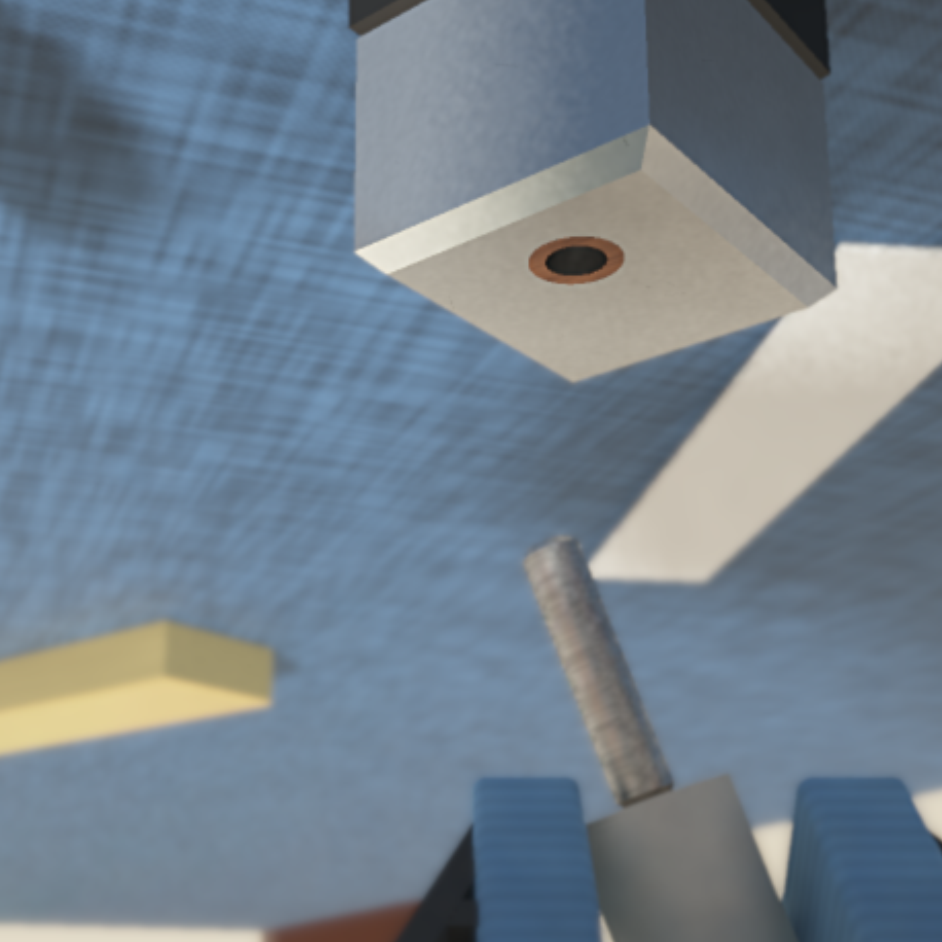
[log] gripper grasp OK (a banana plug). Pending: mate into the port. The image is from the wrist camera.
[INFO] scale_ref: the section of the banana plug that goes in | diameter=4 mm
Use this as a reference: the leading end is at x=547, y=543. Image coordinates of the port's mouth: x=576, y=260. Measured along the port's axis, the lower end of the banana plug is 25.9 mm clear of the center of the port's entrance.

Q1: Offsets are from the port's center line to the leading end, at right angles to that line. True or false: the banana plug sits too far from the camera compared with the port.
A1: False

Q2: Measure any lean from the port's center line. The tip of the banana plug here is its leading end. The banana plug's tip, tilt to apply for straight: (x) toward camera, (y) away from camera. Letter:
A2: y

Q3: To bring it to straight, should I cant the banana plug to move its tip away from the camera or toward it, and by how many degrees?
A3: Tip away from the camera, 4.5°

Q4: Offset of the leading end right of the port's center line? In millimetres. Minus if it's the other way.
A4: -2.5

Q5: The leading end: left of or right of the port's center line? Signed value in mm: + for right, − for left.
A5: -2.5
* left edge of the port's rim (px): x=544, y=262
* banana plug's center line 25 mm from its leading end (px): x=690, y=908
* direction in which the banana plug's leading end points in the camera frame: [-0.33, -0.92, 0.19]
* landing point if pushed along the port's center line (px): x=539, y=187
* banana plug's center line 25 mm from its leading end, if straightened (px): x=555, y=931
